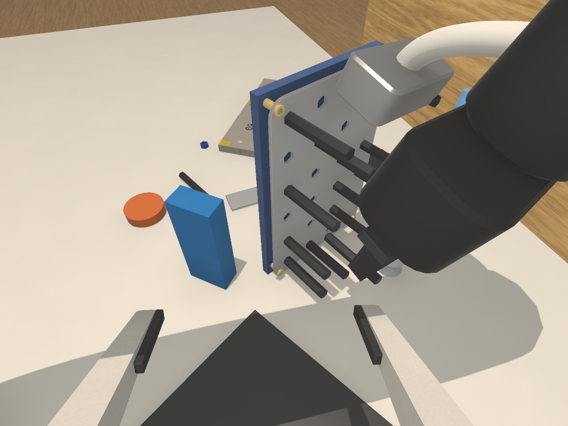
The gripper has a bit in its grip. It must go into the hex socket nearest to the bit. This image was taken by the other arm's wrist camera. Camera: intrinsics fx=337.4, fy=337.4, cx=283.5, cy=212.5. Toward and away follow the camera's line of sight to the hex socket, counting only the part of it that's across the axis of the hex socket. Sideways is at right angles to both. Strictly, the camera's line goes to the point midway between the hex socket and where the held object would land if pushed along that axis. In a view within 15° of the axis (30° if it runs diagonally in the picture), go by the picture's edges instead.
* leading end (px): (327, 235)
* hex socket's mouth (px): (310, 223)
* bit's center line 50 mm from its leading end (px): (373, 275)
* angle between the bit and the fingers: 71.8 degrees
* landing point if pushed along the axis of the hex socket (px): (312, 223)
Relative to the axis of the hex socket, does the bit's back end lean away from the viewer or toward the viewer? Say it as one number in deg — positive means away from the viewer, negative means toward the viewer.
-2.7
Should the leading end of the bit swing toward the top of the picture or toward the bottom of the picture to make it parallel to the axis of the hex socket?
down
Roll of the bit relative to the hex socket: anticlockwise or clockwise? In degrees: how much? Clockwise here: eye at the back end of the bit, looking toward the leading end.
Hard to tell from this view: somewhere between 31.0 degrees clockwise and 16.0 degrees anticlockwise. I'd look again from closer, or from another side.
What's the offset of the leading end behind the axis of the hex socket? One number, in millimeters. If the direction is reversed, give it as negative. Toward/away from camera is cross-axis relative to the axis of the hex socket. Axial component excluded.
2.5
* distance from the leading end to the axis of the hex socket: 2.5 mm
